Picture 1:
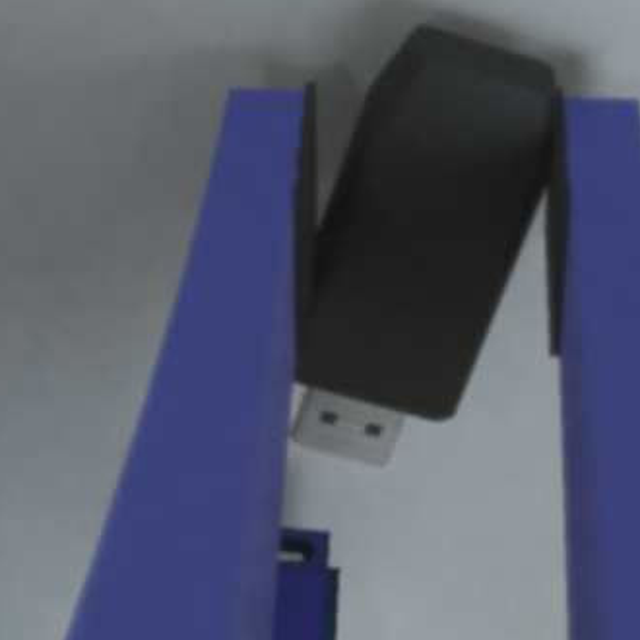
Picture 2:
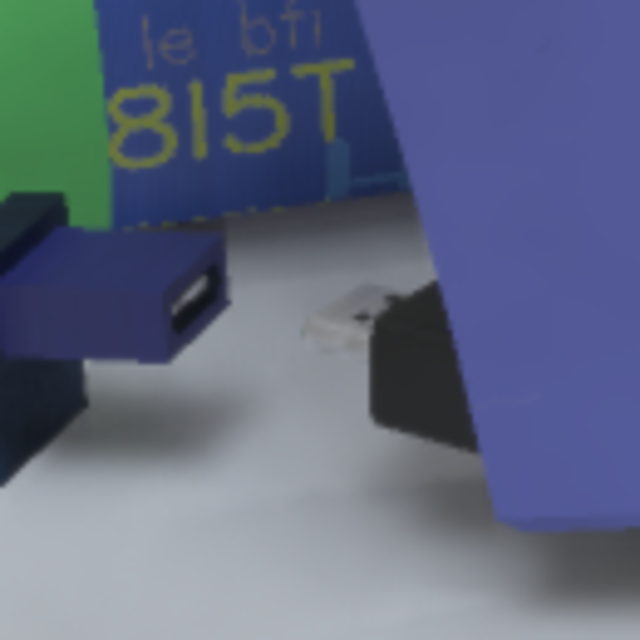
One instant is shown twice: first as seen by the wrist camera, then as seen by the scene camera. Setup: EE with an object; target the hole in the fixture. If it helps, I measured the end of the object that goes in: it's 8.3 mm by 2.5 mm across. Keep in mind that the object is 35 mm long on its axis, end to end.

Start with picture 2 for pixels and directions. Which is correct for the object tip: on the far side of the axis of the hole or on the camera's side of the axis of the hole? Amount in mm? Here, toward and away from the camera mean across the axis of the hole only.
camera's side, 5 mm
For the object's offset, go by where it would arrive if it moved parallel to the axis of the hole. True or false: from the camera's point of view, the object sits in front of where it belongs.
True
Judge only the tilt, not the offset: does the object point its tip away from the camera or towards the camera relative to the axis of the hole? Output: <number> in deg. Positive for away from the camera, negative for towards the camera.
8
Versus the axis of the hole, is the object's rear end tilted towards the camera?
yes
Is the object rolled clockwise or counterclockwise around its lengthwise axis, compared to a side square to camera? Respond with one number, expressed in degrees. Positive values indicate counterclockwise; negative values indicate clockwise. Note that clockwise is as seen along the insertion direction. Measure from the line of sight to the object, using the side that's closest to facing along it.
27
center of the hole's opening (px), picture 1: (262, 547)
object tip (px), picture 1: (338, 449)
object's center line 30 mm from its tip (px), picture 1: (462, 122)
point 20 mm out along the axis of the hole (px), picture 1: (284, 355)
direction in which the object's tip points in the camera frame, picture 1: [-0.33, 0.87, 0.37]
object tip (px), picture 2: (335, 313)
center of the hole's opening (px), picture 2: (196, 299)
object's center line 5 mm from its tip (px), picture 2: (398, 331)
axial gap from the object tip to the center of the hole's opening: 12 mm
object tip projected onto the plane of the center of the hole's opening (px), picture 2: (165, 305)
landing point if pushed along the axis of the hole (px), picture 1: (322, 565)
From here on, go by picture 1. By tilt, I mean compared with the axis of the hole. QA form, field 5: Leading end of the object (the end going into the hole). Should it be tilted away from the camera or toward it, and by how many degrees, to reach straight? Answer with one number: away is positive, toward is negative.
7°
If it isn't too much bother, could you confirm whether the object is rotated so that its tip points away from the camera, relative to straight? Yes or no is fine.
No
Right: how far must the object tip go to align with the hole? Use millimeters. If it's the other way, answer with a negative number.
-5
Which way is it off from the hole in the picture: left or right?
Right
